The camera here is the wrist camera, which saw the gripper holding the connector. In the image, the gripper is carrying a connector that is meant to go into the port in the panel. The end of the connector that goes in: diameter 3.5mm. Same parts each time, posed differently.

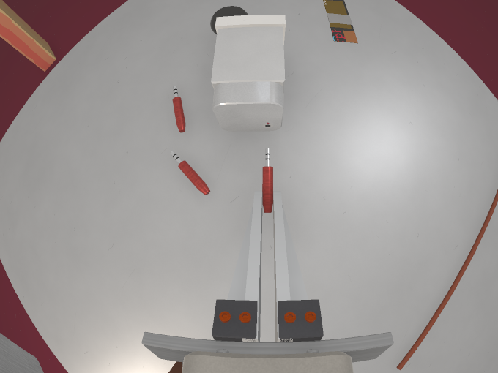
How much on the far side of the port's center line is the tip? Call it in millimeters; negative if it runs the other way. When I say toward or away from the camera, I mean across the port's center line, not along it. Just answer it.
0.0
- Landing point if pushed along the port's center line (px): (267,125)

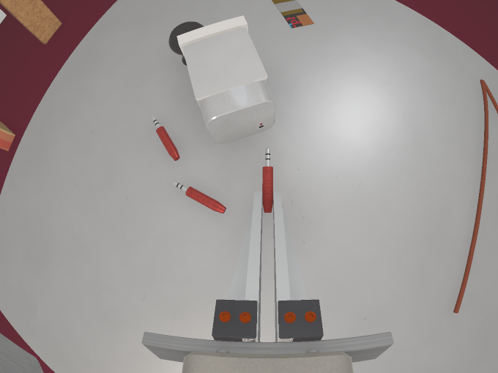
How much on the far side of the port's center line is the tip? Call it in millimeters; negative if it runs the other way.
1.8
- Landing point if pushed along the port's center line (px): (260,127)

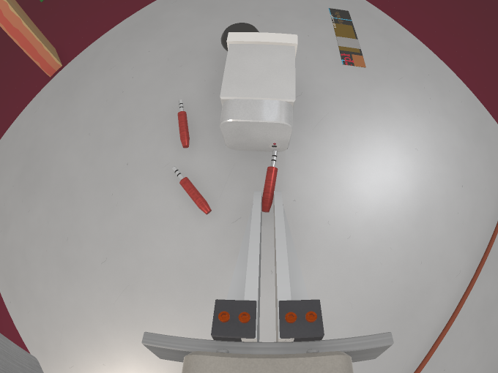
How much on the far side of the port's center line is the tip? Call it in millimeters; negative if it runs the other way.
4.1
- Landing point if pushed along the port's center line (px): (275,148)

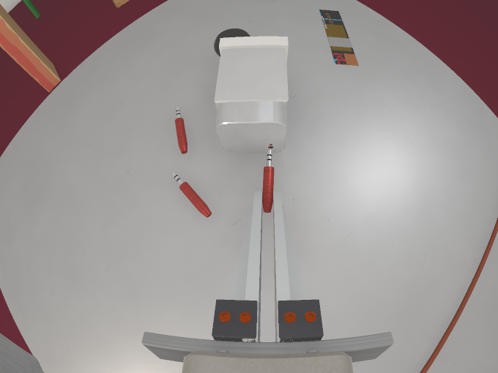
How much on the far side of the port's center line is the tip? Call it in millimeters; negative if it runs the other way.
0.7
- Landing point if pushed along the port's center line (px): (269,147)

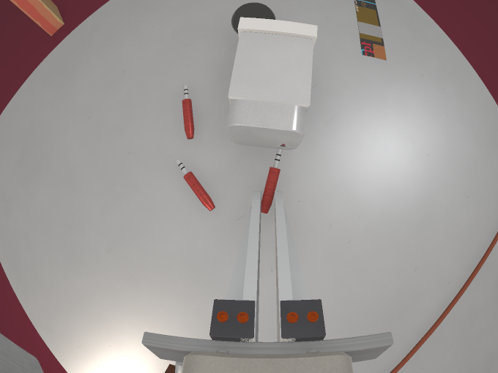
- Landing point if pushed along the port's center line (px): (280,146)

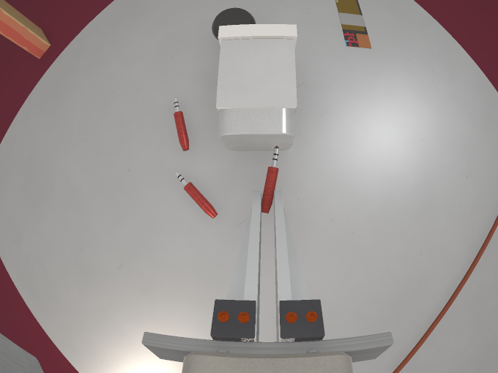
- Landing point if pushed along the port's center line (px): (277,147)

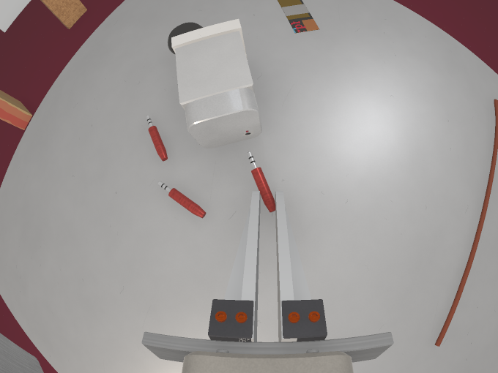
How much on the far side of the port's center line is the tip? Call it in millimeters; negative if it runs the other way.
5.4
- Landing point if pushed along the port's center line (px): (245,137)

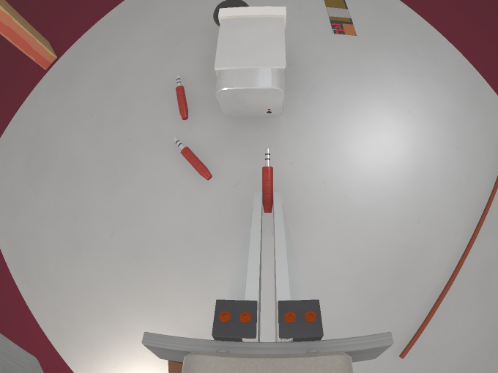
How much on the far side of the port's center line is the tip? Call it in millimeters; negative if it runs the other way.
-0.5
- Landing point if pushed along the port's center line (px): (267,112)
